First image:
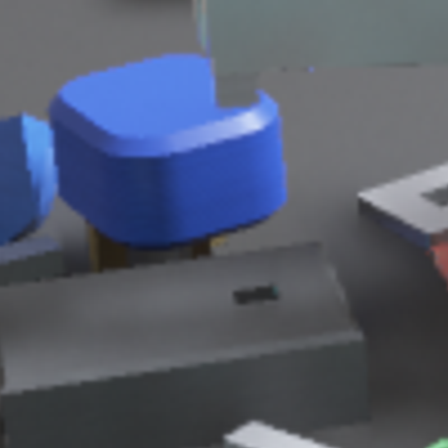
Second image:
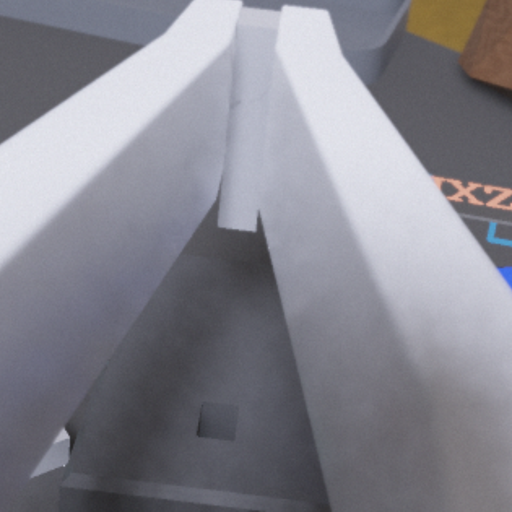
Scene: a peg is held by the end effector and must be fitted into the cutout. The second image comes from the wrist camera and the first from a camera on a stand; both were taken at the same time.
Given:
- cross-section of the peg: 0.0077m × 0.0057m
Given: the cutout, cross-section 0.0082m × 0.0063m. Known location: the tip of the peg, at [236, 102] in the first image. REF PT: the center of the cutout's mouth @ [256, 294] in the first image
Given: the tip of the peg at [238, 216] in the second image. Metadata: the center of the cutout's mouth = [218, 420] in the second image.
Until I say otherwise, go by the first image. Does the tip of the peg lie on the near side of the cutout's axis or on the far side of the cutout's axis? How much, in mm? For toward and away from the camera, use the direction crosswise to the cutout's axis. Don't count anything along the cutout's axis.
0.2 mm to the near side
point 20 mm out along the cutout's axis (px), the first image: [246, 196]
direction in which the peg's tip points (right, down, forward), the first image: [0.03, 0.90, 0.44]
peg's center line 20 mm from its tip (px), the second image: [251, 96]
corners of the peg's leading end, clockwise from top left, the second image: [222, 201], [259, 205], [255, 231], [217, 226]
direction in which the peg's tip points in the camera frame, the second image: [-0.11, 0.94, 0.33]
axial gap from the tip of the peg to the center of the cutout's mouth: 38.7 mm
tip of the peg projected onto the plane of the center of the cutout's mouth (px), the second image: [217, 420]
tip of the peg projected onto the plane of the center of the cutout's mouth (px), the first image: [255, 295]
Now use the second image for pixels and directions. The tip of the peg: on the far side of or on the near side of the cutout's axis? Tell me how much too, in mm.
0.2 mm to the far side
